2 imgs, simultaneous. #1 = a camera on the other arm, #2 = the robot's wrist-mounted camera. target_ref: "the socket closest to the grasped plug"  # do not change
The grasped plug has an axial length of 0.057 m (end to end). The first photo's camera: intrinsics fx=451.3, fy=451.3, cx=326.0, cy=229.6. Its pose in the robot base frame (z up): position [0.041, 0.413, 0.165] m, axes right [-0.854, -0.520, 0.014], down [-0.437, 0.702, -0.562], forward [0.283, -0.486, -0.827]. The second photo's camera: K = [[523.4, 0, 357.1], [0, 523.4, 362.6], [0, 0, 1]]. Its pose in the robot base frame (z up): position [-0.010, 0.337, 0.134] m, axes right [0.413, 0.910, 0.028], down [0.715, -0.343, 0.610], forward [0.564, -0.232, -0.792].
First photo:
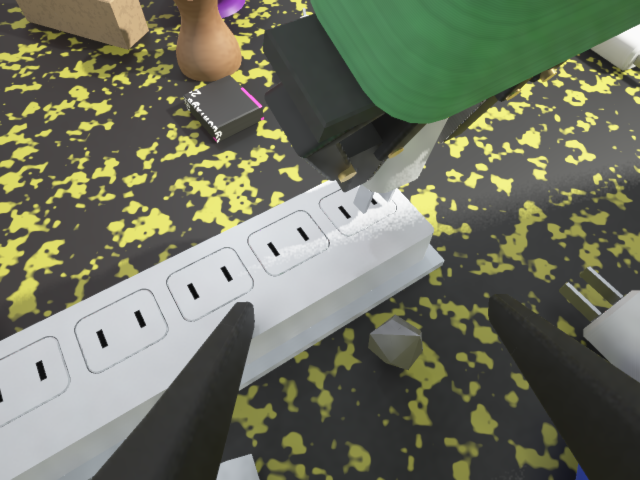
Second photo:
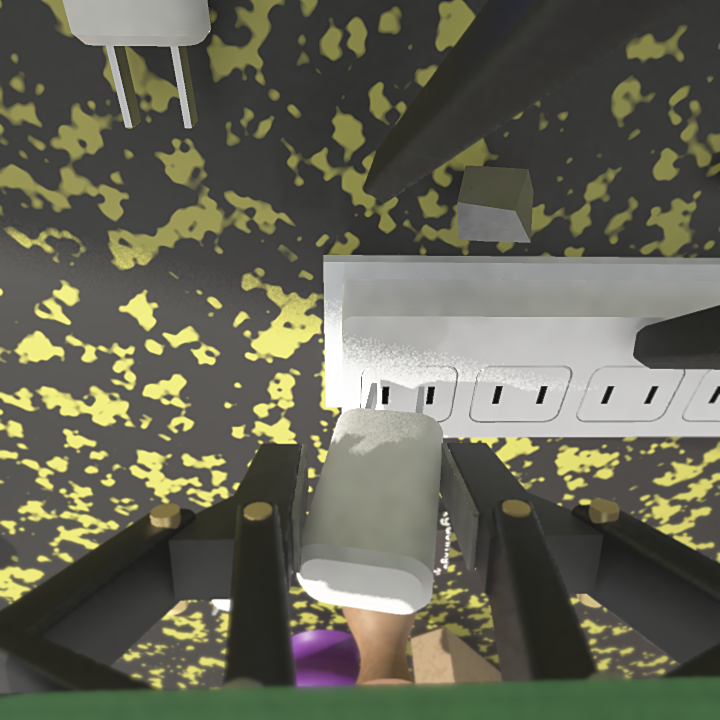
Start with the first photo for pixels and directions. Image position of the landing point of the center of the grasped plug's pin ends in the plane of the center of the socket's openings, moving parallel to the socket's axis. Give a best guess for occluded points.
(370, 208)
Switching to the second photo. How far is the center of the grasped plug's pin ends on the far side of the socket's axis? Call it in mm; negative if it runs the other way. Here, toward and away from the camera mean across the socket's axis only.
-4.5
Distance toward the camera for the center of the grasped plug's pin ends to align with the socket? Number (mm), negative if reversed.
-4.5
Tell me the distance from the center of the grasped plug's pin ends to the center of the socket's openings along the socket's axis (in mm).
3.5 mm
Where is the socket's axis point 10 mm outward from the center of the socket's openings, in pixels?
(411, 420)
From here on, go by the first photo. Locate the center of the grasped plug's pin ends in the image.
(371, 202)
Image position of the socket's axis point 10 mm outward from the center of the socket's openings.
(359, 189)
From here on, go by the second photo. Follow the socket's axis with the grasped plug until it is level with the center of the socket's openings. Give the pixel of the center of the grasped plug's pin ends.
(396, 384)
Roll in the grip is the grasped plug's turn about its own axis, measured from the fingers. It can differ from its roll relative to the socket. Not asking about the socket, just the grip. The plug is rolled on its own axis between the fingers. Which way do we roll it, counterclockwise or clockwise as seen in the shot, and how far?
Clockwise, 4°
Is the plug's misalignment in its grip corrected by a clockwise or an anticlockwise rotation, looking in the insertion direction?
Clockwise
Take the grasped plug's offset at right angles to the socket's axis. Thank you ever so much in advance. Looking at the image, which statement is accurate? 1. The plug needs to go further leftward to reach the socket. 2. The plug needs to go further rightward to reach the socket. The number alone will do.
2
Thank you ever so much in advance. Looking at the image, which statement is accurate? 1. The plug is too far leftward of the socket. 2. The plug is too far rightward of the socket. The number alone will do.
1
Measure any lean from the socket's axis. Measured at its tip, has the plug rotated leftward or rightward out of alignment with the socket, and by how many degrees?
Rightward, 11°
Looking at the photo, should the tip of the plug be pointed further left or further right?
It should be pointed further left.
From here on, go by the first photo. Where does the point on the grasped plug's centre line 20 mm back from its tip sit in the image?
(387, 165)
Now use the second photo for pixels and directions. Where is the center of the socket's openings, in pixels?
(407, 395)
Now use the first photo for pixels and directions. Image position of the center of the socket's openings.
(357, 205)
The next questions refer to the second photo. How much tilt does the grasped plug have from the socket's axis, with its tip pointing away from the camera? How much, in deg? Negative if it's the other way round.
4
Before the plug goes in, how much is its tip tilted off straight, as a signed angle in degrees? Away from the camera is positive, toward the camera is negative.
+4°
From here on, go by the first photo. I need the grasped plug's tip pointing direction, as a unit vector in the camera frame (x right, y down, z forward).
[-0.20, 0.62, 0.76]
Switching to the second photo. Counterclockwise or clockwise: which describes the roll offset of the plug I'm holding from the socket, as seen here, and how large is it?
Counterclockwise, 4°.
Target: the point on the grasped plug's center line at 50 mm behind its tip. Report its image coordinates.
(367, 552)
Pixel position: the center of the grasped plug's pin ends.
(397, 393)
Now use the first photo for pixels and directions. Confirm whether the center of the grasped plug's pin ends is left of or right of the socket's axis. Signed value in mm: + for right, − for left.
5.2
